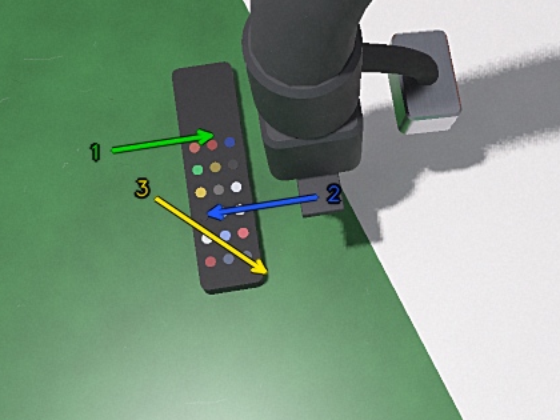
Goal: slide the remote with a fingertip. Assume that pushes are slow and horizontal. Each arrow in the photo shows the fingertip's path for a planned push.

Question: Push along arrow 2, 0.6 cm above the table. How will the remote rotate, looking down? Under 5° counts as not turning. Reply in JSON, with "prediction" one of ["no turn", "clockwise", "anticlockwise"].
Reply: {"prediction": "clockwise"}
